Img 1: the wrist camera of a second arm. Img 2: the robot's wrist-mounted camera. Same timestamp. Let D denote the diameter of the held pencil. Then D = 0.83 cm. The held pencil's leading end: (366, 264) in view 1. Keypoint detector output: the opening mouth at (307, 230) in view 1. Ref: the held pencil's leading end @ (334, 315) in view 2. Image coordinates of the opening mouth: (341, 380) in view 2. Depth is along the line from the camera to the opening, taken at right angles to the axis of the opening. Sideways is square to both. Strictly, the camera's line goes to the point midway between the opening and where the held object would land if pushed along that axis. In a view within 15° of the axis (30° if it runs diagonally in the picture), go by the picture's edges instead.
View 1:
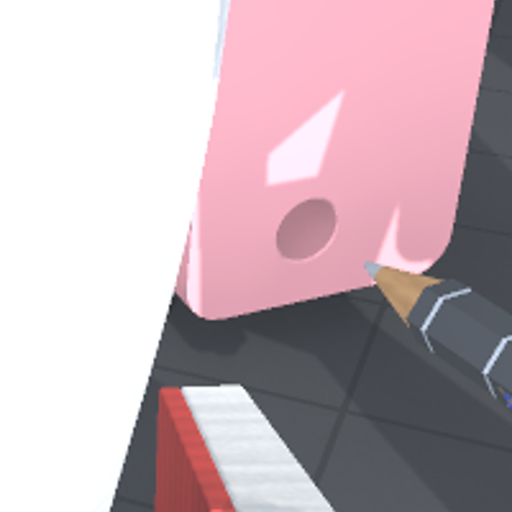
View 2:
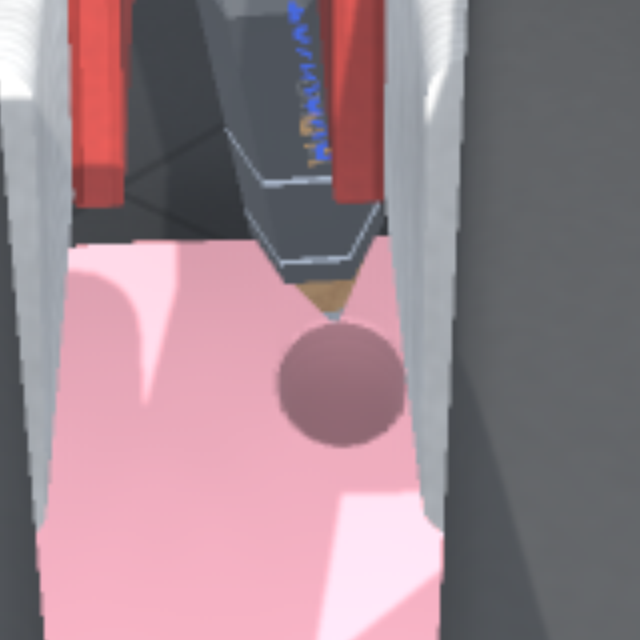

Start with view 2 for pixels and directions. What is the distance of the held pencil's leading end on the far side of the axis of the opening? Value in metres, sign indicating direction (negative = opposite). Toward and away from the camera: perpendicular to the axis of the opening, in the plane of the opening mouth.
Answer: -0.0015
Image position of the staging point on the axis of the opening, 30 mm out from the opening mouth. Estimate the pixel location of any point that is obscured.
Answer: (342, 148)
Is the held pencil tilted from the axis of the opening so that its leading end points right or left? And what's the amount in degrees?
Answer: 5° right
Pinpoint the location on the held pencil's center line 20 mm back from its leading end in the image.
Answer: (304, 161)
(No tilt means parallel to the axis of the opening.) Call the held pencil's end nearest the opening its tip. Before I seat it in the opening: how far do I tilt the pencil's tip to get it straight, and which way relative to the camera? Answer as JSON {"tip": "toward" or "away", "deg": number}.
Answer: {"tip": "toward", "deg": 2}
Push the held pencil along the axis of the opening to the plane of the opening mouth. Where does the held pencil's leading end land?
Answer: (334, 401)
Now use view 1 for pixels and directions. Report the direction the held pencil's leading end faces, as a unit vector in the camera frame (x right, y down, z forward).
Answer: [-0.43, -0.44, 0.79]
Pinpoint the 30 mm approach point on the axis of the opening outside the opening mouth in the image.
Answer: (454, 354)
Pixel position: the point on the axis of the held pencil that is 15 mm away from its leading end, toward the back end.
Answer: (453, 322)
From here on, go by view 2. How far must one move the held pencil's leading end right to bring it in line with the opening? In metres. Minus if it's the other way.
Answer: 0.0005
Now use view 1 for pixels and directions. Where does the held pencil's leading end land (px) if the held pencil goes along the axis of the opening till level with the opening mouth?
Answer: (313, 220)
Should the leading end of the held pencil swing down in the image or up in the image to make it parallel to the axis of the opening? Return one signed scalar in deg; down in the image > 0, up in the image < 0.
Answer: -4
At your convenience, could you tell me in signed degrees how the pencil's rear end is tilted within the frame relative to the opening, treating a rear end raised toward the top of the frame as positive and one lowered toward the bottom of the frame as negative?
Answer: +4°
